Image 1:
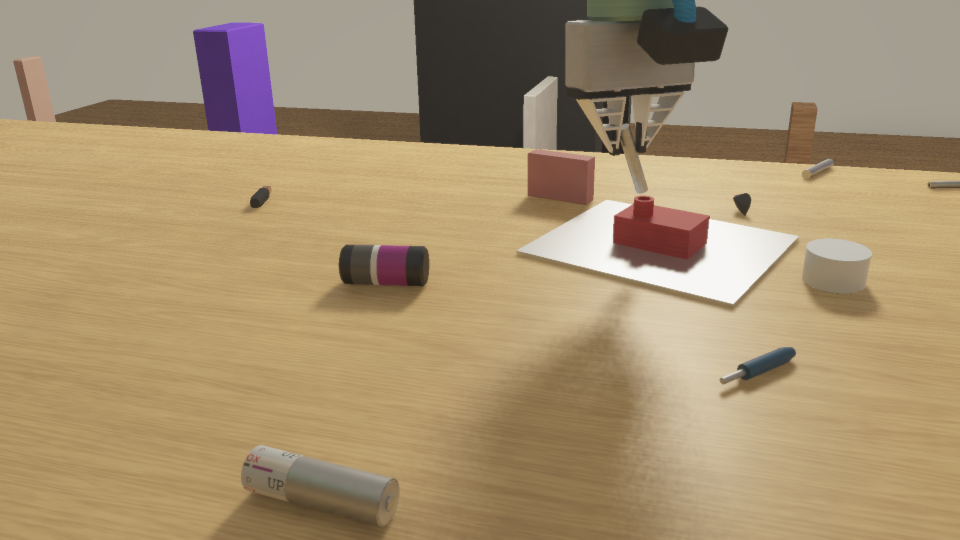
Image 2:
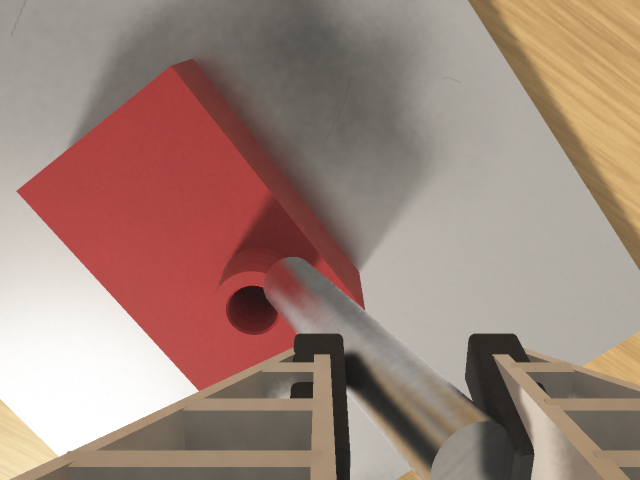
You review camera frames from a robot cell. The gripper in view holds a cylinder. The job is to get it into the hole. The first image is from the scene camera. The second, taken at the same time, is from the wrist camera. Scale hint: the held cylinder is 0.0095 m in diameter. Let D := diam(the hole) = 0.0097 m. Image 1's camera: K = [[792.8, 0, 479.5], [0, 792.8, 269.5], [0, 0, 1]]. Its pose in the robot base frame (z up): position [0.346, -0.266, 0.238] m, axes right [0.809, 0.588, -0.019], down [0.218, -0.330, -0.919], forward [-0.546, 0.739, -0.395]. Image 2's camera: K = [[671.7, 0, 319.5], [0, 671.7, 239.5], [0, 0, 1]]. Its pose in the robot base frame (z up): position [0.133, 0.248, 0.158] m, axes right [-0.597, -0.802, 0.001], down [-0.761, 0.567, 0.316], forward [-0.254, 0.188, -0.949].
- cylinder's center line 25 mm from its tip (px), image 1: (633, 162)
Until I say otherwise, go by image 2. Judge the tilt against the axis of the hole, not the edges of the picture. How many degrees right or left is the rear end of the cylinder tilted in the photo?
21° right.
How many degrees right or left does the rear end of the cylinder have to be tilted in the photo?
21° left.
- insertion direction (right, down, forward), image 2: [0.00, -0.32, 0.95]
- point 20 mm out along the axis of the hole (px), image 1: (645, 174)
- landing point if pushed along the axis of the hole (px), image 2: (292, 262)
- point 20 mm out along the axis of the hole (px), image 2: (241, 360)
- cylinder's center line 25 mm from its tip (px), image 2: (348, 341)
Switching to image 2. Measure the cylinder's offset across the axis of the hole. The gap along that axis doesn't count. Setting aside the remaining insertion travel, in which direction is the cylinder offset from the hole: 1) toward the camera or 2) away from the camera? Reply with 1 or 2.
1
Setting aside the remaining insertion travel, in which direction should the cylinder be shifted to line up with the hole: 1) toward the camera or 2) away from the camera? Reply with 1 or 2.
2
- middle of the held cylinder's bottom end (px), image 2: (290, 283)
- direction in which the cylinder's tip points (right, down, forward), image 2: [-0.36, -0.26, 0.89]
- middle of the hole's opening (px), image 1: (644, 198)
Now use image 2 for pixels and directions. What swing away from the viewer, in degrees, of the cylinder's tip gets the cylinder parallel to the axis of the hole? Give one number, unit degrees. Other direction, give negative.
-6
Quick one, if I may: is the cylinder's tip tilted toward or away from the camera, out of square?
Away
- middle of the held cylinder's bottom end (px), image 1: (642, 190)
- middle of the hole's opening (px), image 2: (253, 309)
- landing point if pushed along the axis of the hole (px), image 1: (641, 203)
